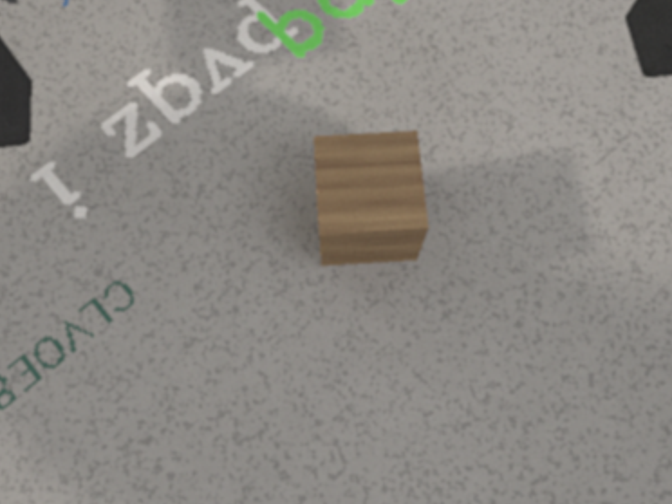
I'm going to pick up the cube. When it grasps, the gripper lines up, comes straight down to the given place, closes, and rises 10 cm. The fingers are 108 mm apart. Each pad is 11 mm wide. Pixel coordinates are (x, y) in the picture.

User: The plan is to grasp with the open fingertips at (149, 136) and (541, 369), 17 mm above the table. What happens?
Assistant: It slips out as the fingers close.
